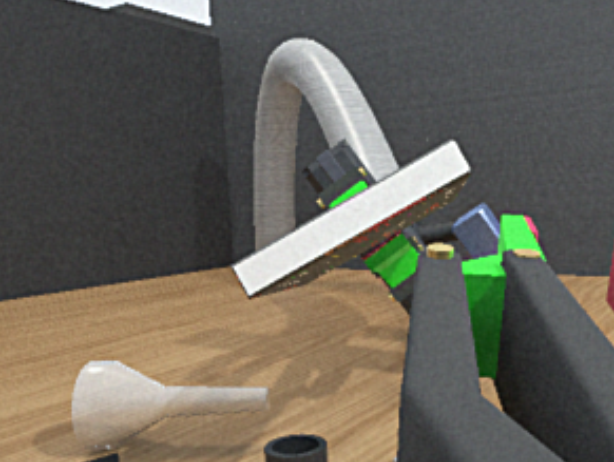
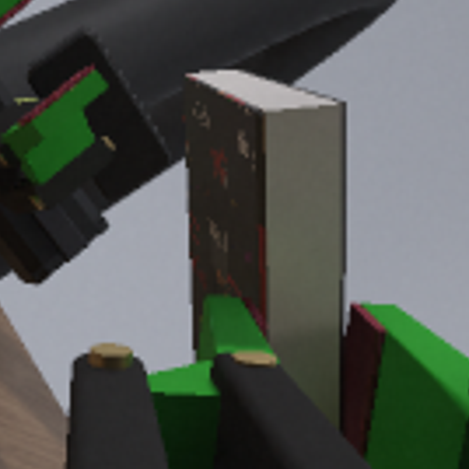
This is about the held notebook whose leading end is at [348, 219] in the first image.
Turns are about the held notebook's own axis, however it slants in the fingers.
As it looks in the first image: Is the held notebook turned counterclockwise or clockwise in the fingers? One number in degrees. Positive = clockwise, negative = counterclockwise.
8
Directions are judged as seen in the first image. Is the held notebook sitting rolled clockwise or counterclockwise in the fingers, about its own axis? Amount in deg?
8° clockwise
